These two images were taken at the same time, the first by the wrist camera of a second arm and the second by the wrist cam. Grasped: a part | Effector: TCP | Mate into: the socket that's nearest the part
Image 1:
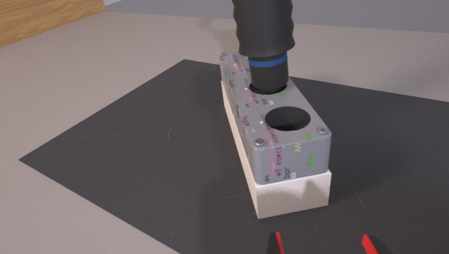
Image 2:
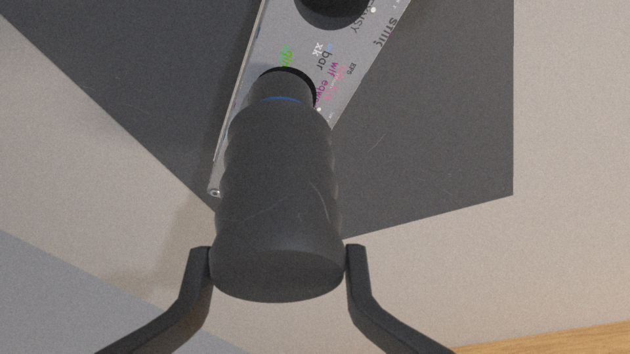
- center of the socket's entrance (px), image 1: [267, 85]
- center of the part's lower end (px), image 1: [270, 81]
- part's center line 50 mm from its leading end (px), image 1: [263, 21]
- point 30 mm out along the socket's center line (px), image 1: [266, 51]
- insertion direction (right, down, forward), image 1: [0.11, 0.82, 0.56]
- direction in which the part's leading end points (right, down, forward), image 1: [0.17, 0.84, 0.52]
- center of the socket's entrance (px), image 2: [284, 96]
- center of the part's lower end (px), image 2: [280, 97]
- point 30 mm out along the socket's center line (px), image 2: [282, 134]
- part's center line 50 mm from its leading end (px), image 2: [279, 176]
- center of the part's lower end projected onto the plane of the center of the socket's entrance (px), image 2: [280, 94]
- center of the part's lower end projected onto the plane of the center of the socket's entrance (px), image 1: [270, 85]
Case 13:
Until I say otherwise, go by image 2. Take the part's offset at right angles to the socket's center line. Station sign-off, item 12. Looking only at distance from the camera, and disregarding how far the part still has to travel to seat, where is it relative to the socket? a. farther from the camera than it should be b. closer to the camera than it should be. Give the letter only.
b
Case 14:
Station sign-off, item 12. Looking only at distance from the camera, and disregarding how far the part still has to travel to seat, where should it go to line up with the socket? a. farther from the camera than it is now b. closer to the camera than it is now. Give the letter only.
a
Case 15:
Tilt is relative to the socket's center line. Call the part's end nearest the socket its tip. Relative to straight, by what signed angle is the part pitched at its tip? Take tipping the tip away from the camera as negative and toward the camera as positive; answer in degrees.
+4°
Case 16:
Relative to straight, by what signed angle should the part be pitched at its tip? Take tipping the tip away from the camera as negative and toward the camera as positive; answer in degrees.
-4°
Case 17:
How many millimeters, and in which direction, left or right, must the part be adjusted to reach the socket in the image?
2.0 mm, right
